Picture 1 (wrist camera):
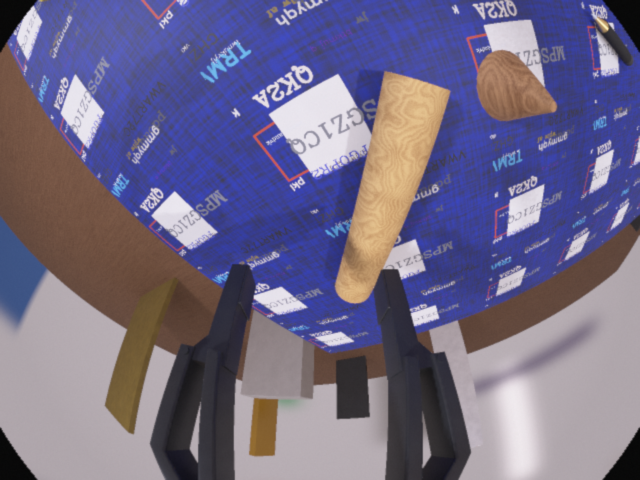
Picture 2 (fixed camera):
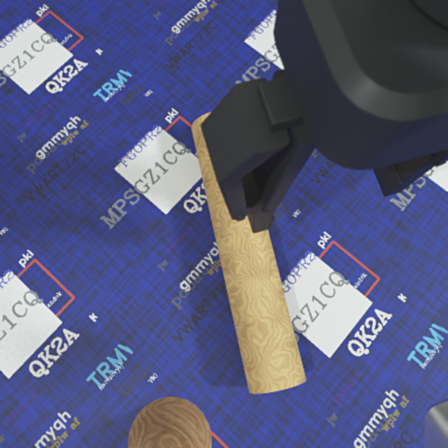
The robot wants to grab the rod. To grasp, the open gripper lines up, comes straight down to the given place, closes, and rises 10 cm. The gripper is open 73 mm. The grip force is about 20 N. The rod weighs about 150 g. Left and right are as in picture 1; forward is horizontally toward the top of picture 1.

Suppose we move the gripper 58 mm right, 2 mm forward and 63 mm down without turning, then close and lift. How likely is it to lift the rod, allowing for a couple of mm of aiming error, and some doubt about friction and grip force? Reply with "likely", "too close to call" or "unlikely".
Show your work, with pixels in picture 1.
Open fingertips: [345, 208] and [431, 213]
Their height above the table: 16 mm
Way in: clear.
The fingers overlap it by 23 mm from their tips.
Width at the pads: 39 mm
Once gripped, the pads press on it head-on.
Weight: about 150 g
Center of mass: [379, 213], 1 mm horizontally from the middle of where it's gripped
The pads can hold that.
Answer: likely

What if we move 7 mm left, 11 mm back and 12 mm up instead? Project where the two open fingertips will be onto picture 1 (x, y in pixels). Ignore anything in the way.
[242, 301] and [364, 306]

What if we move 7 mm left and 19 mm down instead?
[248, 251] and [361, 255]

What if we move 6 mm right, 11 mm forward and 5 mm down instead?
[260, 257] and [388, 261]

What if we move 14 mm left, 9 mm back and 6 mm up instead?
[234, 291] and [353, 297]
